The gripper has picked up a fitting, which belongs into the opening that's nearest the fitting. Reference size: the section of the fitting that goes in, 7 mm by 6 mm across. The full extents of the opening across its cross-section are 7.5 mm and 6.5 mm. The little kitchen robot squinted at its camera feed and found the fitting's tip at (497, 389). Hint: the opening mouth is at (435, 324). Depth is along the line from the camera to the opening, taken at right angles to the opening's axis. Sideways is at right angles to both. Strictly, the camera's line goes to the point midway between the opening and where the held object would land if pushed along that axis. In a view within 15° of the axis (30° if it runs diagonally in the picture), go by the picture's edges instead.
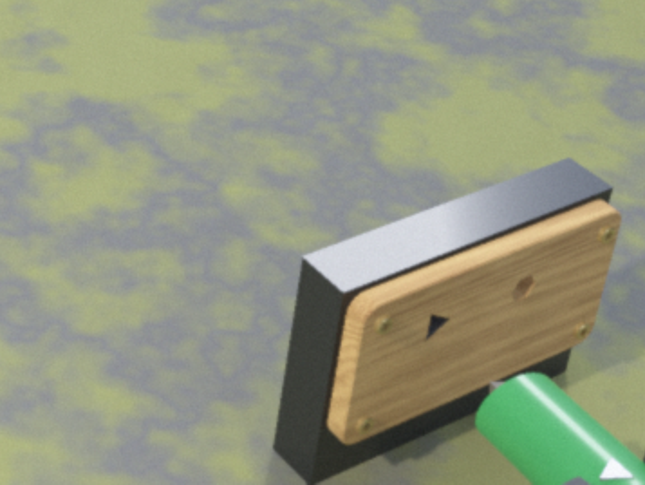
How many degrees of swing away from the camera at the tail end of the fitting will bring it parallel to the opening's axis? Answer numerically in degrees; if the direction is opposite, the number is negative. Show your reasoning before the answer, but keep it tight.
If it were straight, the fitting would be seen about 63° from end-on
It's seen about 53° from end-on
Its tail end leans 63 - 53 = 10° nearer to the camera, so its tip points further from the camera
Answer: 10
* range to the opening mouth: 39.1 cm
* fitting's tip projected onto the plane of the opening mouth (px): (429, 331)
